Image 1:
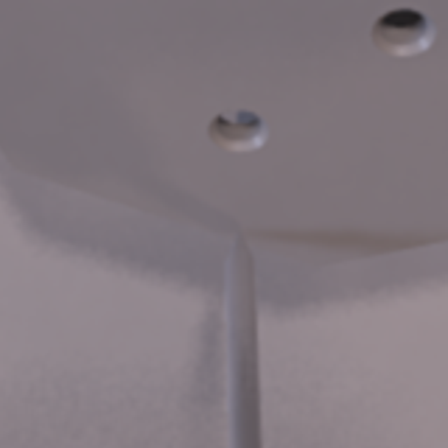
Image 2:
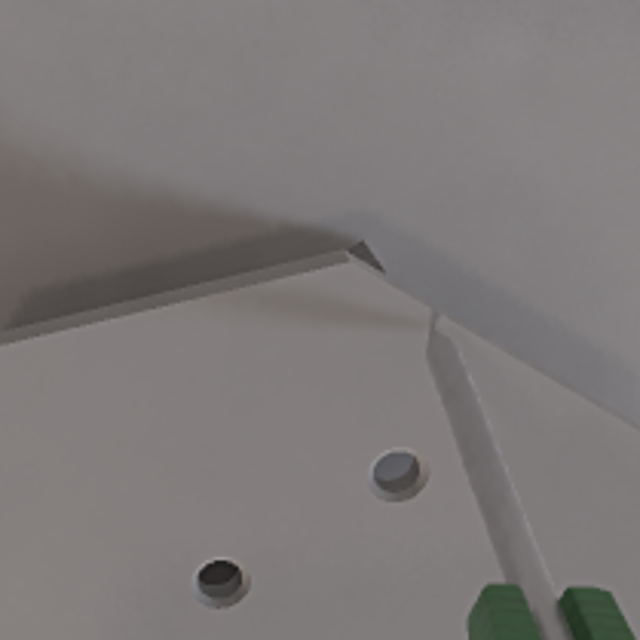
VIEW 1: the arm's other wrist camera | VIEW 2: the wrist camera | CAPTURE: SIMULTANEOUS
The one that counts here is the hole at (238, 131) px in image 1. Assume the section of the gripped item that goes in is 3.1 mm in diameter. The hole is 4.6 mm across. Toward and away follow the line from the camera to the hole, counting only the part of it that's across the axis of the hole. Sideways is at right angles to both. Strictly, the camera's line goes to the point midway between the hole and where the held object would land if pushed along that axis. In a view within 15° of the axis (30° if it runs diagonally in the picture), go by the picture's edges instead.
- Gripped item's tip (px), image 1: (239, 233)
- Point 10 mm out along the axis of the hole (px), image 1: (236, 208)
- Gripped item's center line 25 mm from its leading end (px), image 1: (244, 415)
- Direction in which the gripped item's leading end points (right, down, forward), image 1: [-0.06, -0.54, 0.84]
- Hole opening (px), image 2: (398, 475)
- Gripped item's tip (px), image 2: (432, 327)
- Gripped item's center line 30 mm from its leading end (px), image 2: (509, 532)
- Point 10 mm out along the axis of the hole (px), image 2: (426, 527)
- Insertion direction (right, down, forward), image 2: [0.00, -0.44, 0.90]
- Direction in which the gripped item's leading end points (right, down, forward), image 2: [0.06, -0.58, 0.82]
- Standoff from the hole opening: 0.2 mm
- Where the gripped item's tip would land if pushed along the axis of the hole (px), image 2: (431, 326)
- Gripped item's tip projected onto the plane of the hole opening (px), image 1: (239, 232)

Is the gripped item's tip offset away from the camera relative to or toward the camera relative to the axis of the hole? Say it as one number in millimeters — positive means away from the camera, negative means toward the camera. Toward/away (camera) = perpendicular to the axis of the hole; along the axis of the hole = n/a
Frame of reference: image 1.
15.8

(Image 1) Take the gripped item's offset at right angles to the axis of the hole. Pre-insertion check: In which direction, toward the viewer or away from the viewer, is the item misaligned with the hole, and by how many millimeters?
Away from the viewer, 15.8 mm

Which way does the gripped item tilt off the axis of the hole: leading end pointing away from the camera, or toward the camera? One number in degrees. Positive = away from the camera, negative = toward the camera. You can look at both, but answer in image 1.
9

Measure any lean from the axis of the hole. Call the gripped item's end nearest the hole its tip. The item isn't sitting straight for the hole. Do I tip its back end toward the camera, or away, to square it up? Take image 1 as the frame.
Away

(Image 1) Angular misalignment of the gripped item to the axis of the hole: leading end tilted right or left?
Left
